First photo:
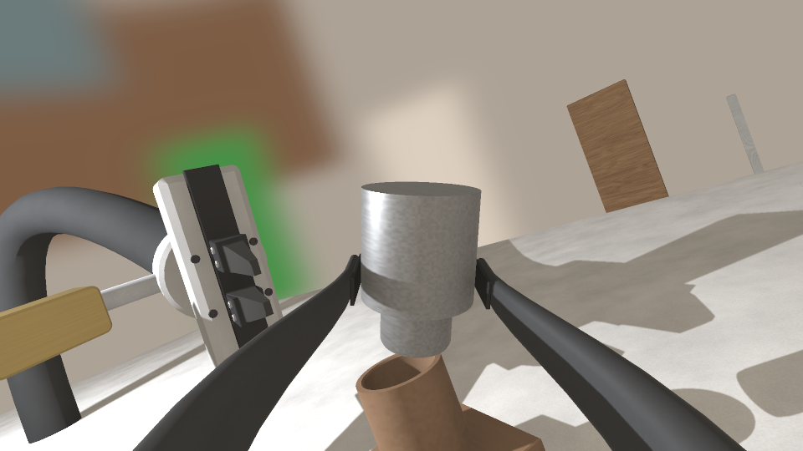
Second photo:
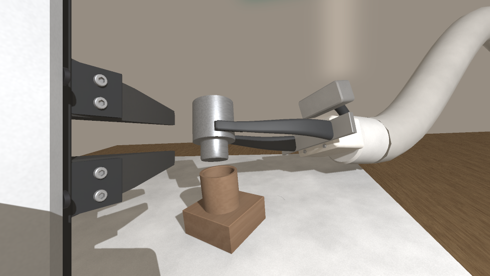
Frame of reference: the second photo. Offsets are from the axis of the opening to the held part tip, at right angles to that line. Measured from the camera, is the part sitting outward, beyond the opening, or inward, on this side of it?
Outward
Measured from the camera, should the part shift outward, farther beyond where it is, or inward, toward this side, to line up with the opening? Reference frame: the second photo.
Inward
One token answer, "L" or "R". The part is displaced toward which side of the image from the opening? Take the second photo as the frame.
L
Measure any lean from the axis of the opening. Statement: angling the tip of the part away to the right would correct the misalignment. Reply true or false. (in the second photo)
true
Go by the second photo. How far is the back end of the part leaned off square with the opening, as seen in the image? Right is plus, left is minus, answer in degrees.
4°
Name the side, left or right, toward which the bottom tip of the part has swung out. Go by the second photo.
left
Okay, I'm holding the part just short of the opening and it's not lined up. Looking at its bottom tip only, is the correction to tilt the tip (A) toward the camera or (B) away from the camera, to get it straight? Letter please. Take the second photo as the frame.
B
